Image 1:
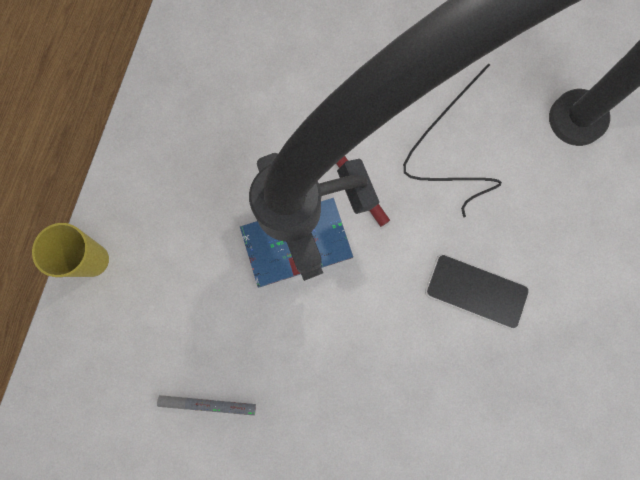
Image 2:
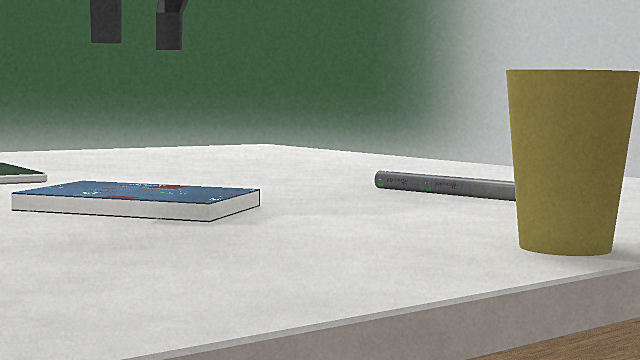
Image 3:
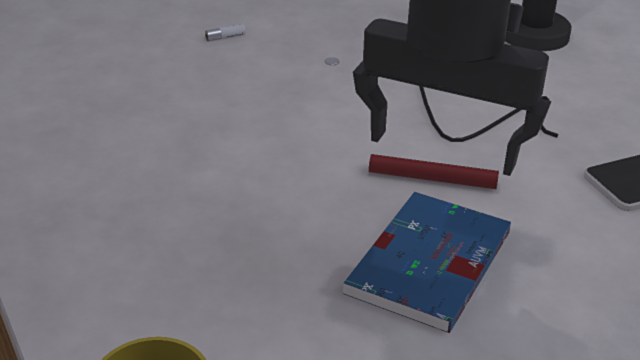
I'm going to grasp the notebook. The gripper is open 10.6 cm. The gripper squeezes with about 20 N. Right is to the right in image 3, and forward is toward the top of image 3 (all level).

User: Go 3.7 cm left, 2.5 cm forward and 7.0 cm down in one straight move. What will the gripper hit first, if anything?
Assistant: Nothing
